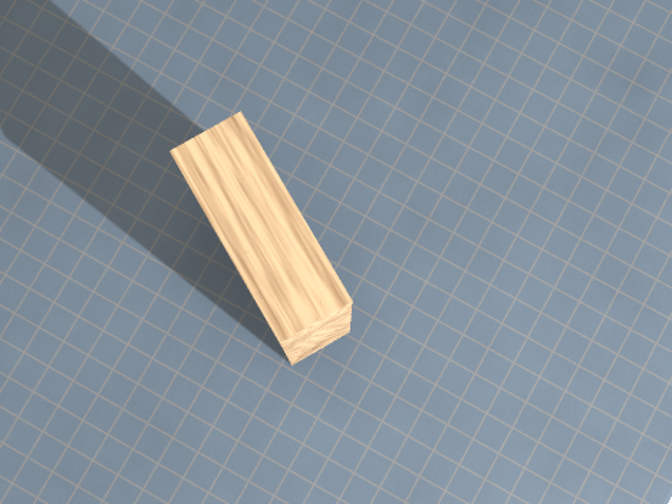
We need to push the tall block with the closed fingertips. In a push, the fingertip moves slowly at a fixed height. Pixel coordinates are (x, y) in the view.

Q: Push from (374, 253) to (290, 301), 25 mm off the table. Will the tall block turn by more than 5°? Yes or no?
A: Yes
